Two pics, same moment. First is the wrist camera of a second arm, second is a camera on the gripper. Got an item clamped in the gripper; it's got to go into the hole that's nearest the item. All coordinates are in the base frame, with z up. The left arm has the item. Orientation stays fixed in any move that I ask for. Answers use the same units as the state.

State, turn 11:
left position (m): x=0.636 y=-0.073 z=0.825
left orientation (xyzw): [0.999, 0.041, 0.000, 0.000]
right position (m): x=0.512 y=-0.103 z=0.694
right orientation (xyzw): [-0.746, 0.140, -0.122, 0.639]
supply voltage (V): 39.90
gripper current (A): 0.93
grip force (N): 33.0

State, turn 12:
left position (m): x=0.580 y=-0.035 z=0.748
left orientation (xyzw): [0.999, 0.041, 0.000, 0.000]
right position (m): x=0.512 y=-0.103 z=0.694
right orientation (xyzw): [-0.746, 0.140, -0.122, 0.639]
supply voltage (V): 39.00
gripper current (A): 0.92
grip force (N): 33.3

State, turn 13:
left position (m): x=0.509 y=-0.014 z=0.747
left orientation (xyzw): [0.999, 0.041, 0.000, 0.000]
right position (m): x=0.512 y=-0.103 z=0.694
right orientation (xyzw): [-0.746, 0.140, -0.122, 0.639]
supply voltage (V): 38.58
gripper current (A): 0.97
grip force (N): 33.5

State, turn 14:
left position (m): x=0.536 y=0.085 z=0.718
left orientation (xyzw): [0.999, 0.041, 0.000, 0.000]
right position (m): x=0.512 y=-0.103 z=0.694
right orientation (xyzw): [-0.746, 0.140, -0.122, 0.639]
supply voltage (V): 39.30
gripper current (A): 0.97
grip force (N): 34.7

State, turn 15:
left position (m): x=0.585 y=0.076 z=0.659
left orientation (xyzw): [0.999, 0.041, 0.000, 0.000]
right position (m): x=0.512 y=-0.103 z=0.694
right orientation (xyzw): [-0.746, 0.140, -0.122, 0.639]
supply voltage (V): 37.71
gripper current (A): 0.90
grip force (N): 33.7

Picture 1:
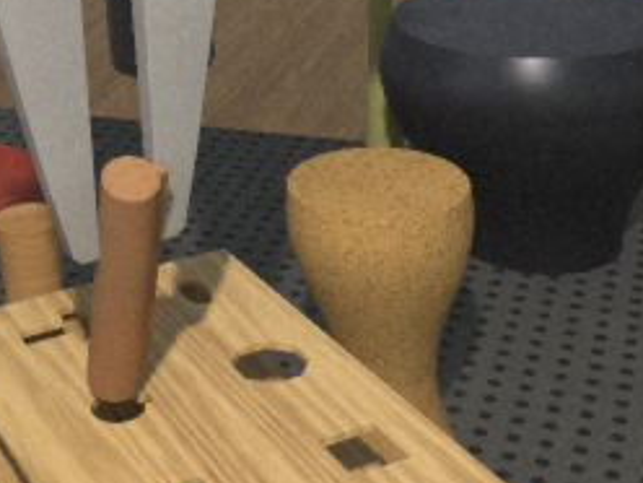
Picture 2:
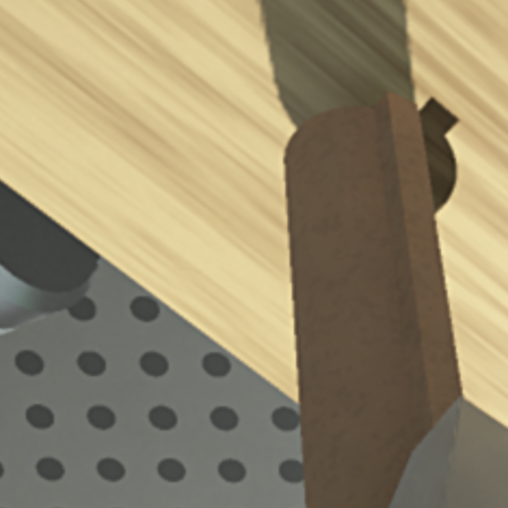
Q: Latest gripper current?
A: 0.90 A

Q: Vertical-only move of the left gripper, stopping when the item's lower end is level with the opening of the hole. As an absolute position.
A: x=0.585 y=0.076 z=0.655

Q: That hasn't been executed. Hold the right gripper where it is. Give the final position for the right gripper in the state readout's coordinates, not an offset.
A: x=0.512 y=-0.103 z=0.694
